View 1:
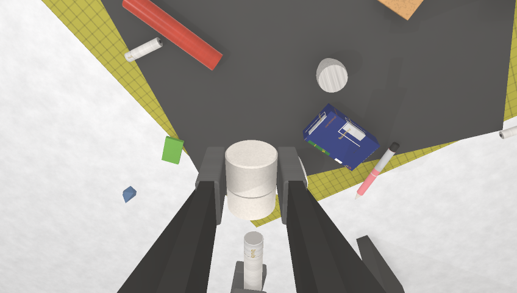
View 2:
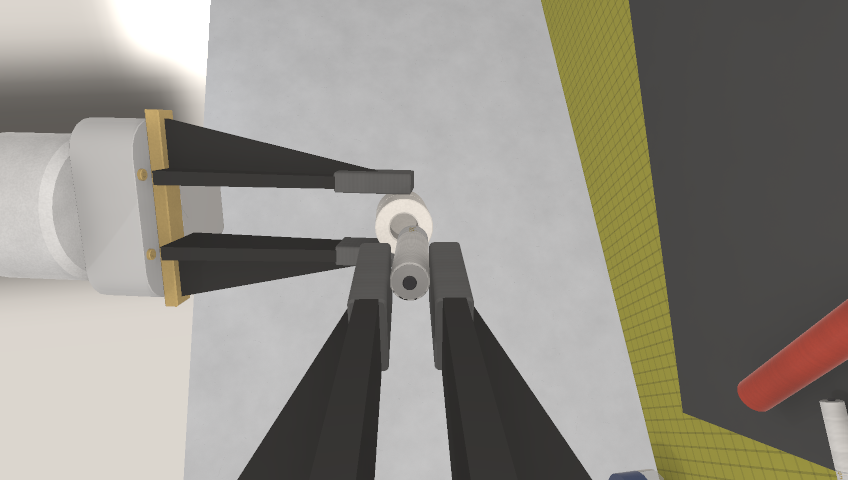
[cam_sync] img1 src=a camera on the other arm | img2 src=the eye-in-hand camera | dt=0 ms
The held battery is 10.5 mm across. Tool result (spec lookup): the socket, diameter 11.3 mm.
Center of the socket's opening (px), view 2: (404, 227)
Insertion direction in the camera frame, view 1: [0.01, -0.86, -0.51]

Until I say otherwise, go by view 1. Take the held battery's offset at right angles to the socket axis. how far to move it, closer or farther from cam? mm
closer, 2 mm

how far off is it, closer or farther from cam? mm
farther, 2 mm
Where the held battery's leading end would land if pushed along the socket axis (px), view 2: (409, 224)
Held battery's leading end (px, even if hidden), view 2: (412, 240)
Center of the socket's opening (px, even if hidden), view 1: (251, 203)
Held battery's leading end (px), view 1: (253, 237)
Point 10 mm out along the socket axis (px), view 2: (405, 233)
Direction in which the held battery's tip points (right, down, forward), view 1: [0.02, -0.90, -0.44]
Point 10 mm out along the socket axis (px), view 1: (251, 219)

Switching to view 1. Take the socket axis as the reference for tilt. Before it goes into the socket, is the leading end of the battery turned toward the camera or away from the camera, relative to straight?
away

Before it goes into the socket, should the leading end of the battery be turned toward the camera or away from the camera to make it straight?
toward
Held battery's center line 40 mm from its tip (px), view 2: (410, 277)
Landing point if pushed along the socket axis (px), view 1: (253, 201)

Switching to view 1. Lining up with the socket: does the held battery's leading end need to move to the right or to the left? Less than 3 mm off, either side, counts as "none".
none

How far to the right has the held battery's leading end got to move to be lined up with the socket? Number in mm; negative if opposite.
-1

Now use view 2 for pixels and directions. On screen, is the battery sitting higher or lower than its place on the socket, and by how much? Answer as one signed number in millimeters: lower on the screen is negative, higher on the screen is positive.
+1 mm

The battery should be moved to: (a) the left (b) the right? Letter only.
a

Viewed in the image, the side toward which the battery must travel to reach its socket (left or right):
Left
